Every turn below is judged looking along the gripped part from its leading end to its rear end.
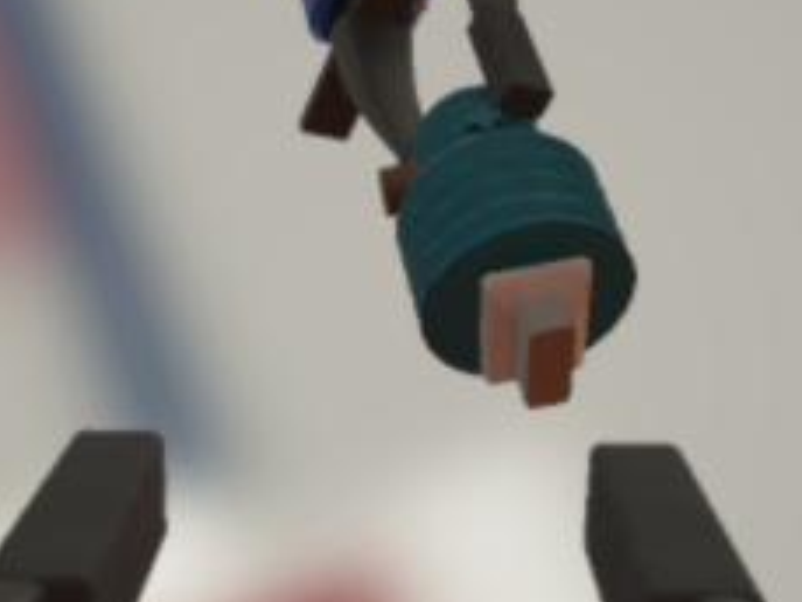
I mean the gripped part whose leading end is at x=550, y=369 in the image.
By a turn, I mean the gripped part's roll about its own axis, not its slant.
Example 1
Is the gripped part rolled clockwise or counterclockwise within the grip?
Counterclockwise
